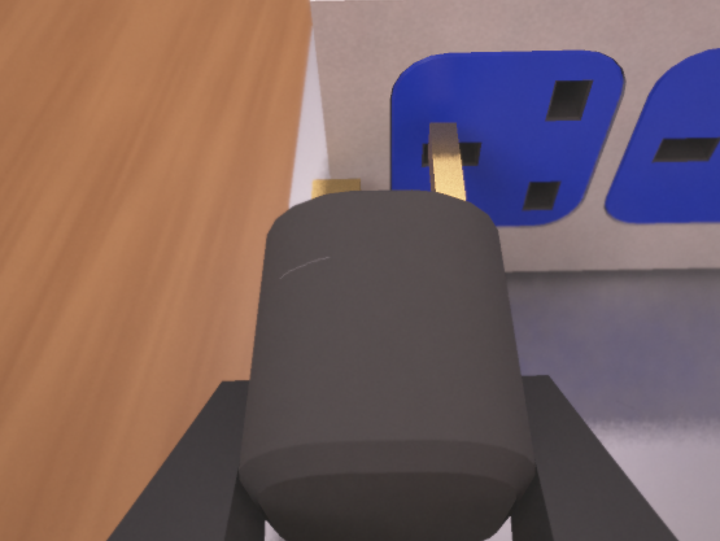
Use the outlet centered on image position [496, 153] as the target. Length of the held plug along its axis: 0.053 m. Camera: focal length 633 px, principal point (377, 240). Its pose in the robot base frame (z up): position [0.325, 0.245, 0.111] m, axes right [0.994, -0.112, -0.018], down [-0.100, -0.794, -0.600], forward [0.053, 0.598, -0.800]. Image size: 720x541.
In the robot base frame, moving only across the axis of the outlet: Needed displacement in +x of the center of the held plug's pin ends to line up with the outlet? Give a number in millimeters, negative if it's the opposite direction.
19.0

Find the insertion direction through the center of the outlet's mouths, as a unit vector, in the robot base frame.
[0.10, 0.99, 0.00]

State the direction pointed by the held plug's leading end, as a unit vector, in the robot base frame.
[0.10, 0.99, 0.00]

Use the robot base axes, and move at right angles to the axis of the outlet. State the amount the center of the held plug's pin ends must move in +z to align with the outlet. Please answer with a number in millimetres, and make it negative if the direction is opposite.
4.6

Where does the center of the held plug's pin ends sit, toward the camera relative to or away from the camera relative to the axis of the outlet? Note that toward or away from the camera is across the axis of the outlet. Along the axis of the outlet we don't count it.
Away

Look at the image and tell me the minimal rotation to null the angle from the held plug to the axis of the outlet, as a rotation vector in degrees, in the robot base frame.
[0, 0, 0]

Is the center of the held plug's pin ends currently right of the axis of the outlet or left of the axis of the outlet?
Left

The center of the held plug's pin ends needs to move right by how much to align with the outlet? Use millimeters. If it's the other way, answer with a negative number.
19.5

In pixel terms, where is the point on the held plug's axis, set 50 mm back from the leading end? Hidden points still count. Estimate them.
(387, 489)

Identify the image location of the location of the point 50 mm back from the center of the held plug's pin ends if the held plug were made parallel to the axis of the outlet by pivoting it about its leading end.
(387, 489)

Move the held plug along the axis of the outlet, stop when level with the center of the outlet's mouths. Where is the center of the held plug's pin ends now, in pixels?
(381, 175)
